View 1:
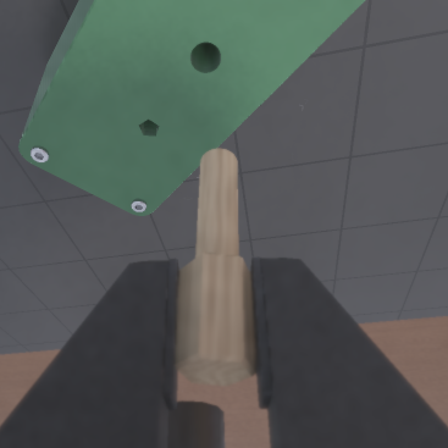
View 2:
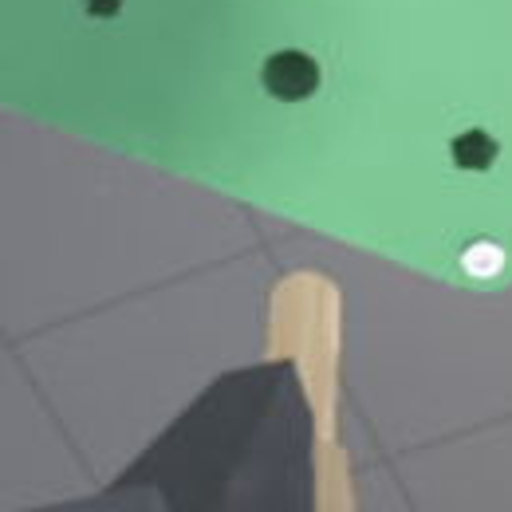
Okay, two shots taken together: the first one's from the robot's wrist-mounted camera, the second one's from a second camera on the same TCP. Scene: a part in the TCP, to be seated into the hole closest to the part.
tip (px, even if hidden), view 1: [218, 159]
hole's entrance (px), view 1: [205, 58]
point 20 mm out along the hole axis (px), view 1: [206, 114]
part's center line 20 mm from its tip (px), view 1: [217, 254]
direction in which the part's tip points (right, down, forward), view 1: [0.04, -0.85, 0.53]
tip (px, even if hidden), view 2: [306, 294]
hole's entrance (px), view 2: [290, 75]
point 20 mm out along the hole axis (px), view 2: [283, 181]
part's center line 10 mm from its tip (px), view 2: [301, 366]
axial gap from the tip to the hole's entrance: 35.8 mm
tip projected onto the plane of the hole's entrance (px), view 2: [314, 87]
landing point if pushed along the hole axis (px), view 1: [215, 47]
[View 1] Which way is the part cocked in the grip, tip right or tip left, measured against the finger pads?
right
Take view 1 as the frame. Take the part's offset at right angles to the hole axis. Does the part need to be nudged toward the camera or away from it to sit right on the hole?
Away from it
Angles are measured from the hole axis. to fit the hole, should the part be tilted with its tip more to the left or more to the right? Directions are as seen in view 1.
left
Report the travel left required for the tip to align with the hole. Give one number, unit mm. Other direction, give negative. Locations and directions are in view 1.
2.1
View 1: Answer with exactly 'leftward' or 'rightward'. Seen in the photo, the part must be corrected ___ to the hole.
leftward
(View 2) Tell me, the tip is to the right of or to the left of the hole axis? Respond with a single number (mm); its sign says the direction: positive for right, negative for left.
2.7
